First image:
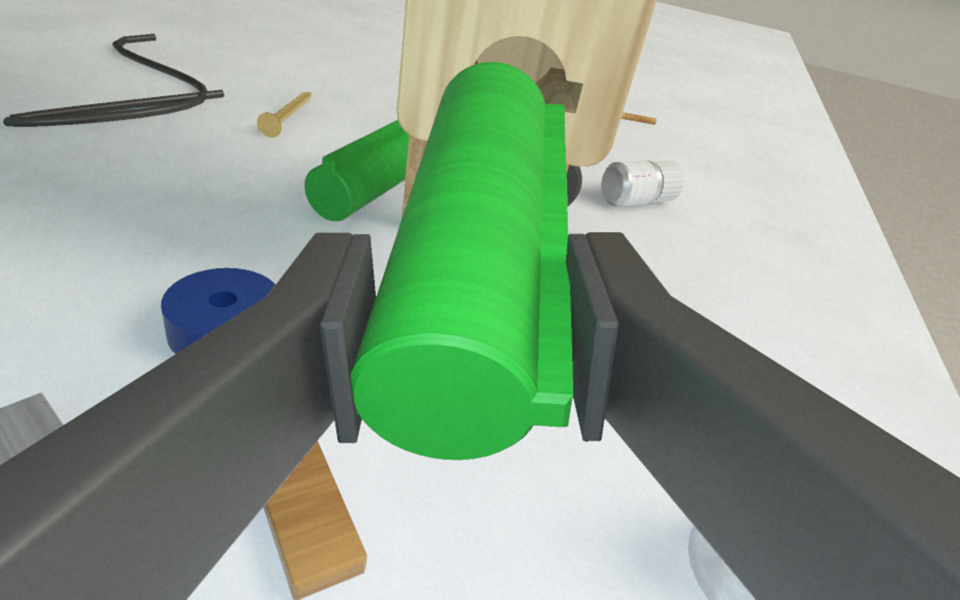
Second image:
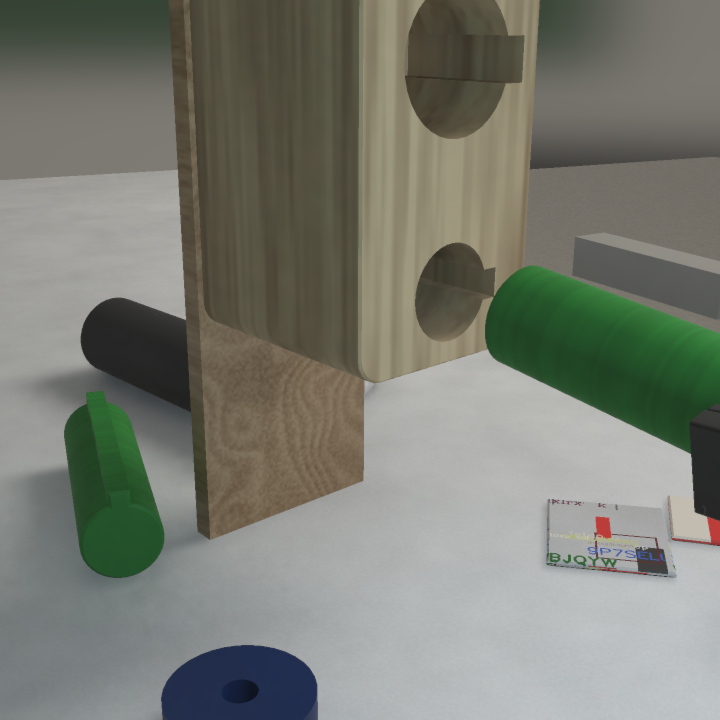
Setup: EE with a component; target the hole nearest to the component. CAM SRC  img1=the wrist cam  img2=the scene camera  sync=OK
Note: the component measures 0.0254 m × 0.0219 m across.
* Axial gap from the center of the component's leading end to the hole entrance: 25 mm
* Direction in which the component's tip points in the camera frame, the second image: [-0.63, -0.35, 0.69]
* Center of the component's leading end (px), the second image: [518, 314]
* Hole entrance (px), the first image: [517, 87]

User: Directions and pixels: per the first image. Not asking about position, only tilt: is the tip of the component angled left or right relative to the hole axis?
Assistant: Right
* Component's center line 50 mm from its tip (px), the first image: [467, 261]
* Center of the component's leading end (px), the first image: [492, 113]
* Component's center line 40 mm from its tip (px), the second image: [679, 382]

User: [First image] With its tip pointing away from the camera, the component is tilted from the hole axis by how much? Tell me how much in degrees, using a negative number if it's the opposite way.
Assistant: -5

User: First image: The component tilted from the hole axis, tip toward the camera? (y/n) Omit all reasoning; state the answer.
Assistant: Yes

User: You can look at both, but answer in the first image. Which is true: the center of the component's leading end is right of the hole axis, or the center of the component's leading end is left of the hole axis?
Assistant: Left

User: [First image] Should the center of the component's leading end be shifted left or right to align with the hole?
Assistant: Right
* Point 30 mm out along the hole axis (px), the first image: [519, 133]
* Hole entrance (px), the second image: [451, 292]
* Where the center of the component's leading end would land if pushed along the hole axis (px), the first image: [494, 77]
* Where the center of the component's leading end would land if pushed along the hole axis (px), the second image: [433, 290]
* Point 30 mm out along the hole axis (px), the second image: [553, 320]

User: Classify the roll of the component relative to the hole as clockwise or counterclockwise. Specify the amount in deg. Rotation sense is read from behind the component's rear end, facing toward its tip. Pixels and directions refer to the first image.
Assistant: Counterclockwise, 9°

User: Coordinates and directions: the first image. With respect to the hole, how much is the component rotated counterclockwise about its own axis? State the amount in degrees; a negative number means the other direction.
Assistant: 9

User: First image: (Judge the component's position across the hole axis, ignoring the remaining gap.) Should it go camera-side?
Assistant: No.

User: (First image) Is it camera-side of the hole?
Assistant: Yes.
